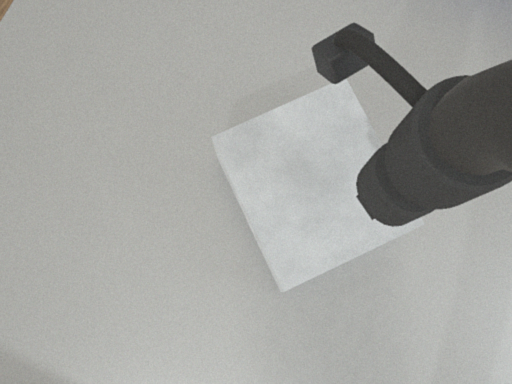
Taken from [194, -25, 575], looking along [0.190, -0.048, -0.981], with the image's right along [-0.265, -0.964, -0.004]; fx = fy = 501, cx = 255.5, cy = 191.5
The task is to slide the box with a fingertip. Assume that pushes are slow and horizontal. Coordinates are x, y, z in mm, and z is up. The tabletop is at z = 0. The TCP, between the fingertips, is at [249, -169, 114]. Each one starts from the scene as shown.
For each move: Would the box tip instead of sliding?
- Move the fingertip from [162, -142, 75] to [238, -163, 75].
No
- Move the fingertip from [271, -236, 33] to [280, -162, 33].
No
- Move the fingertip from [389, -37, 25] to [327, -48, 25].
No
